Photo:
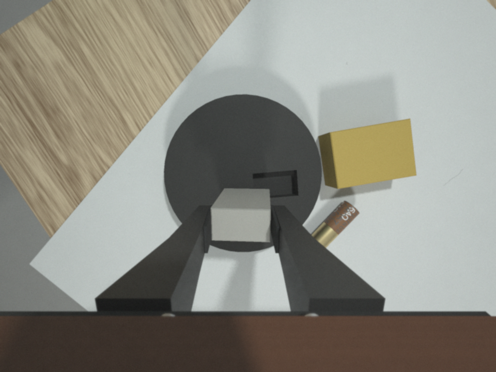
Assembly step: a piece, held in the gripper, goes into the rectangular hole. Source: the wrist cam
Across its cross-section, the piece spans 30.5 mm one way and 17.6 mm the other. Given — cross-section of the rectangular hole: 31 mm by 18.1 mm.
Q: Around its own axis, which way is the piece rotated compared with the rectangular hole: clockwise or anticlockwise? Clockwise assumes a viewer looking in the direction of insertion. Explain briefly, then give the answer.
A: Across its tip, its midline runs from [225, 200] to [268, 201]
Matched to the rectangular hole, that would run from [225, 202] to [268, 199]
So it's rolled about 5° clockwise
=> Clockwise
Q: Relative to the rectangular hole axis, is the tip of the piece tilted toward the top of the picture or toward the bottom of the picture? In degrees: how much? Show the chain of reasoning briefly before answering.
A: Tip at [246, 201]
30 mm back along its center line: [243, 214]
If it were straight, that would be at [247, 208]
The difference has a component of 5.9 px toward the bottom of the picture
At about 1.71 px/mm, that's 5.9 / 1.71 = 3.5 mm
Its rear end leans asin(3.5 / 30) = 7° that way, so its tip points toward the top of the picture
=> Up, 7°
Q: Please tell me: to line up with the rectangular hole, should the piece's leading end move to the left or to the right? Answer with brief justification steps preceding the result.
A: Tip at [246, 201], rectangular hole at [275, 184]
Gap along the axis ≈ 4.5 mm
Pushed straight in, it lands at [246, 200]
Its miss has a component of 28.8 px to the left
Scale that way ≈ 1.43 px/mm
Offset = 28.8 / 1.43 = 20.1 mm
=> Right
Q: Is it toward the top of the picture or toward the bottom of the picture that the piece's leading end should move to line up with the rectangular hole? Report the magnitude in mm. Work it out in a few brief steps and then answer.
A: Tip at [246, 201], rectangular hole at [275, 184]
Gap along the axis ≈ 4.5 mm
Pushed straight in, it lands at [246, 200]
Its miss has a component of 15.5 px toward the bottom of the picture
Scale that way ≈ 1.42 px/mm
Offset = 15.5 / 1.42 = 10.9 mm
=> Up, 10.9 mm
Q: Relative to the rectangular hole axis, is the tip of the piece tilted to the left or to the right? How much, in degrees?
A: Right, 5°
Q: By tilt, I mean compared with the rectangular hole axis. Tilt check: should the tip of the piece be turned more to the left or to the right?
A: left
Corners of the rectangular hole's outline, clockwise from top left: [252, 173], [296, 169], [298, 195], [254, 199]
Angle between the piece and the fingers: 6°
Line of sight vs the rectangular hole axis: 9°
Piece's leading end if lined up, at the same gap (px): [276, 185]
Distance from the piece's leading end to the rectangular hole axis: 23.0 mm
